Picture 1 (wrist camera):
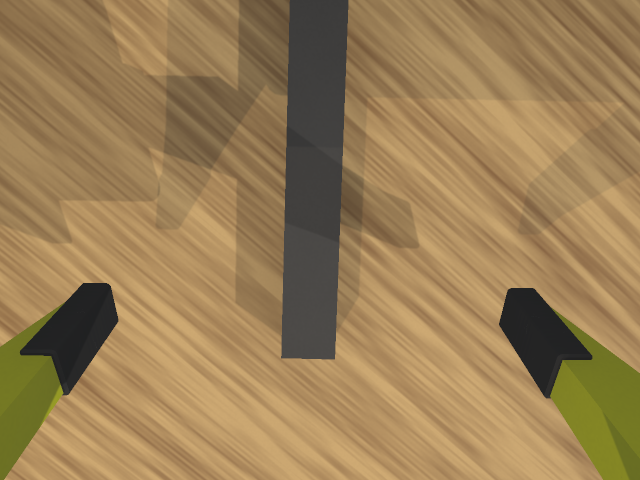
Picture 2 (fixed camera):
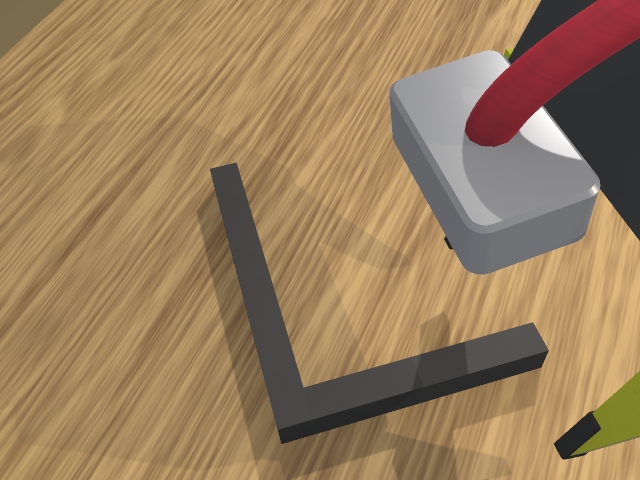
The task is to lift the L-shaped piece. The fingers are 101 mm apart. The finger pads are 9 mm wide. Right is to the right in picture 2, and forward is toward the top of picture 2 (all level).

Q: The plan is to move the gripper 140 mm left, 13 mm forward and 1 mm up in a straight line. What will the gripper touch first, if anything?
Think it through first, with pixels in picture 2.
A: Path of the gripper's tip: (506, 335) to (195, 317)
Height above the table: 26 mm to 27 mm
Nothing is in the way.
Answer: Nothing
